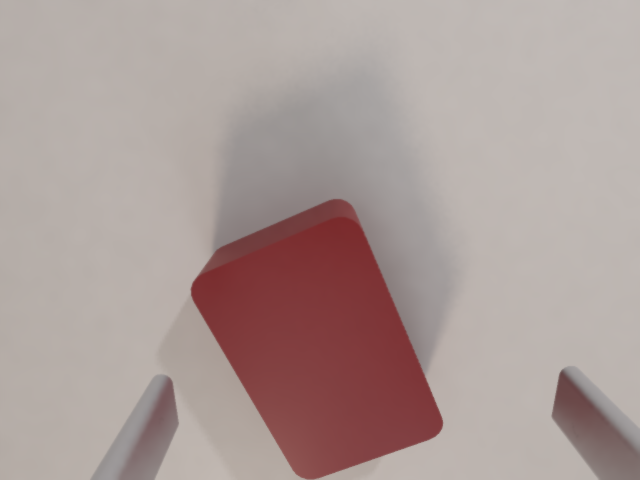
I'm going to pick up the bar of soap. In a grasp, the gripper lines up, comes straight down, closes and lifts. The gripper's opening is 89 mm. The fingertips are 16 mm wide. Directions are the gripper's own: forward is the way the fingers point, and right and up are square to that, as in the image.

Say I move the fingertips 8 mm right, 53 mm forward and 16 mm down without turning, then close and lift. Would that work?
No
